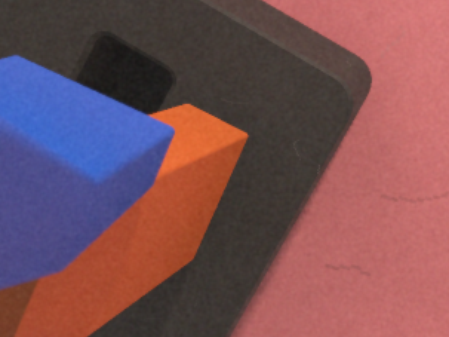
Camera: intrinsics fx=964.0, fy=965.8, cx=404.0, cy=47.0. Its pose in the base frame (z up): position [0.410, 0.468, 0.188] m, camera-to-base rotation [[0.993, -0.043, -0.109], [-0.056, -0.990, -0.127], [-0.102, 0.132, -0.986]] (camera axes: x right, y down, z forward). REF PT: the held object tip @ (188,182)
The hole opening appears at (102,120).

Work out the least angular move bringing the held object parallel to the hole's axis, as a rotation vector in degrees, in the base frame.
[4, 3, 0]
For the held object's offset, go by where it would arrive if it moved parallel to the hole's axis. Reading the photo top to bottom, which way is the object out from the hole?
Toward the bottom
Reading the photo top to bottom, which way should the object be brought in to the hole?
Toward the top
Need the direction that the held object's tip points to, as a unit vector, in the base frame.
[0.06, -0.08, -1.00]
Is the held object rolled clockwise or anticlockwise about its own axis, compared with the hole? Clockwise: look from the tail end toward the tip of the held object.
Anticlockwise
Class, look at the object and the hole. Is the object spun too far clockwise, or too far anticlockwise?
anticlockwise
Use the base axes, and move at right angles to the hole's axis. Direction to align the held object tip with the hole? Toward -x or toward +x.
-x
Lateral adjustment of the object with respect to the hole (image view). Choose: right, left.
Left
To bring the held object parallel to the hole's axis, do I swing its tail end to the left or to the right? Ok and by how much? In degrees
Right, 3.4°
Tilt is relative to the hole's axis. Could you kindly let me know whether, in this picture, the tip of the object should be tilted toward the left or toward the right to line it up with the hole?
The tip should be tilted toward the left.
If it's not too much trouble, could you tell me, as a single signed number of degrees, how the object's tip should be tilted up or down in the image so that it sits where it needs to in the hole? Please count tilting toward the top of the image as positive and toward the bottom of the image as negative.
+4.2°
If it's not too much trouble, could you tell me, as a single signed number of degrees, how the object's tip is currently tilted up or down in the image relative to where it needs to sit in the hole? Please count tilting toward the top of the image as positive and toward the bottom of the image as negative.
-4.2°
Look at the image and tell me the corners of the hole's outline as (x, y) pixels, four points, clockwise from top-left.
(98,31), (175,76), (105,207), (31,163)
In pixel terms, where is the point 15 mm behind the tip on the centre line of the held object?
(152,201)
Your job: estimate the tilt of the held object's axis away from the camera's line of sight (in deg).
24.5°
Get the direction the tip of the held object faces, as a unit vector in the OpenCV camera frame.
[0.16, -0.06, 0.99]
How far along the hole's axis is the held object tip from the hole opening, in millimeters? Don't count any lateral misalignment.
7.7 mm
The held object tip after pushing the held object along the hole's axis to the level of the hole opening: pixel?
(202,170)
